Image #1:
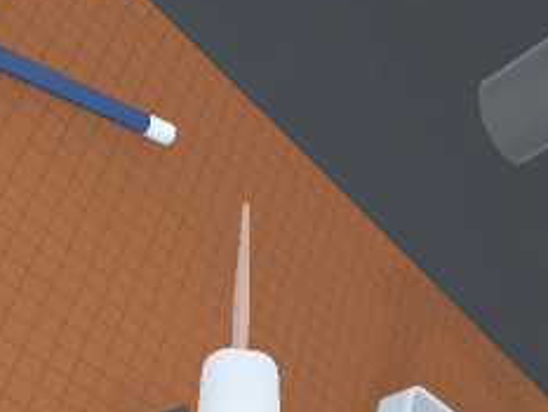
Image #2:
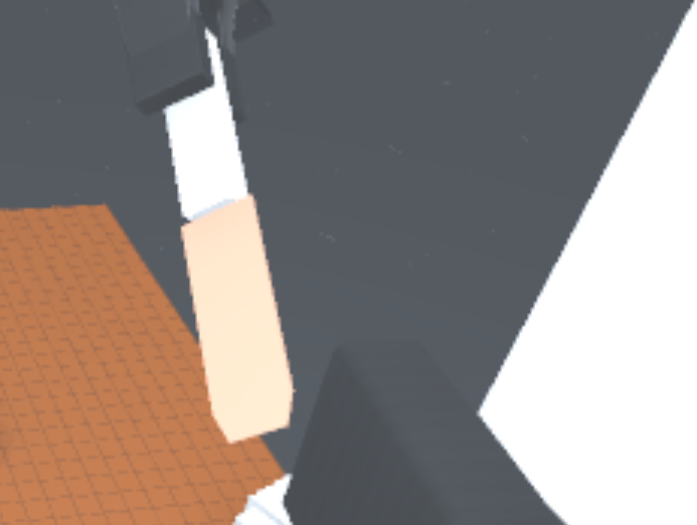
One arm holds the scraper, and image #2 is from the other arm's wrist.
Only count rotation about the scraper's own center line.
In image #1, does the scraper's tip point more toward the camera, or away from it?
away
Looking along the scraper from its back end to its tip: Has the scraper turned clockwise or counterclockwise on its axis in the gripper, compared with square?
clockwise
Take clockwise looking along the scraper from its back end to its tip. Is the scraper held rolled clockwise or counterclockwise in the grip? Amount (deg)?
6 degrees clockwise
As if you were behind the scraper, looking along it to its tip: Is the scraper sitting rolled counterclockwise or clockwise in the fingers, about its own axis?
clockwise
